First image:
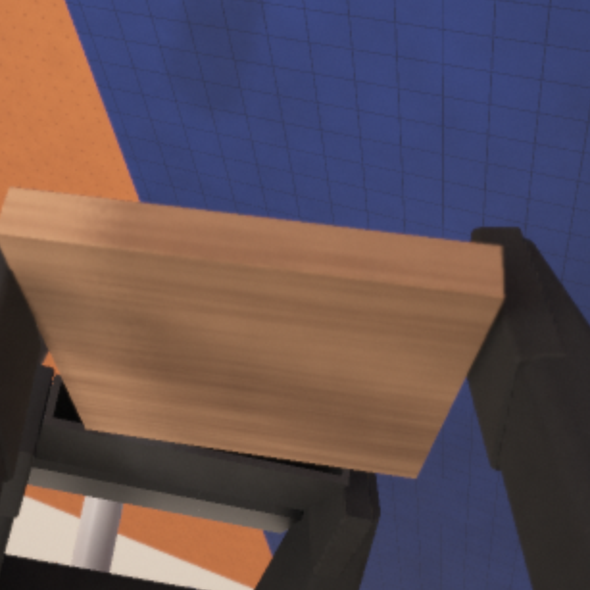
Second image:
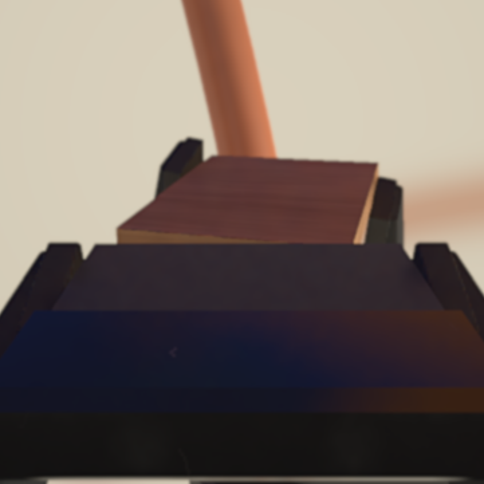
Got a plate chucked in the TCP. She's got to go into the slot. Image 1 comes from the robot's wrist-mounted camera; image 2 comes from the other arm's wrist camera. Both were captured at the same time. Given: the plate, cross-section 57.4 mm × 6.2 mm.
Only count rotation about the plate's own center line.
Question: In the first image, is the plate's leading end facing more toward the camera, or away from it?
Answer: Away
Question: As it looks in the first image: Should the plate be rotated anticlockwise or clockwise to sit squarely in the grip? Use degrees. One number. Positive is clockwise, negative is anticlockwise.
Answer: -9.4
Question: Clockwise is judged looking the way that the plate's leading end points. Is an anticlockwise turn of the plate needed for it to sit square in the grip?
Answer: Yes
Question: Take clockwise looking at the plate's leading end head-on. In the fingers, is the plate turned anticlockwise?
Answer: Yes
